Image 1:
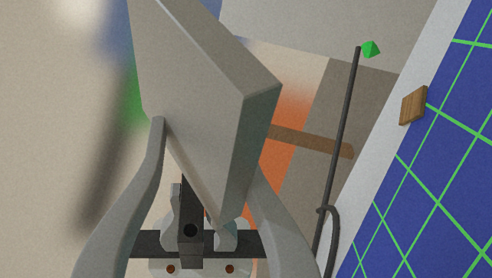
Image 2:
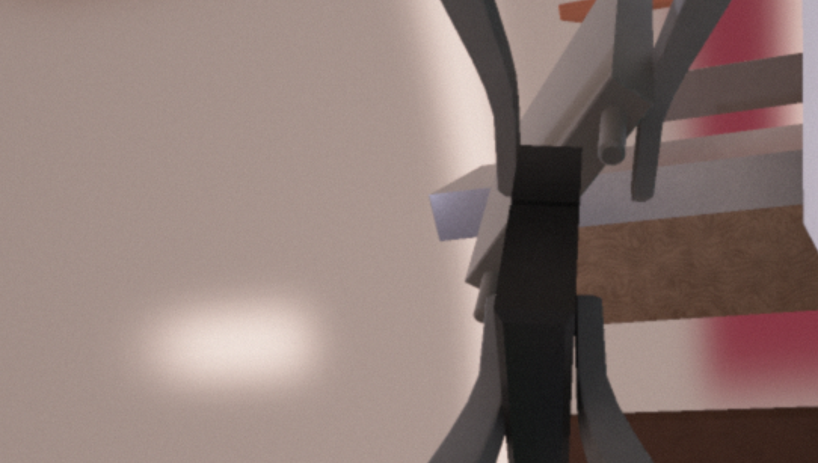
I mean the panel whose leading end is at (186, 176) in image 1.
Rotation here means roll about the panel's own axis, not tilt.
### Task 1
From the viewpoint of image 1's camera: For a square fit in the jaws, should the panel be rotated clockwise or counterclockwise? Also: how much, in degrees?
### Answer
Clockwise, 31°

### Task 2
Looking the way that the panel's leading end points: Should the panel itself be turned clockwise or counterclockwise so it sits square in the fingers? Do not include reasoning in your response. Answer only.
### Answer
Clockwise
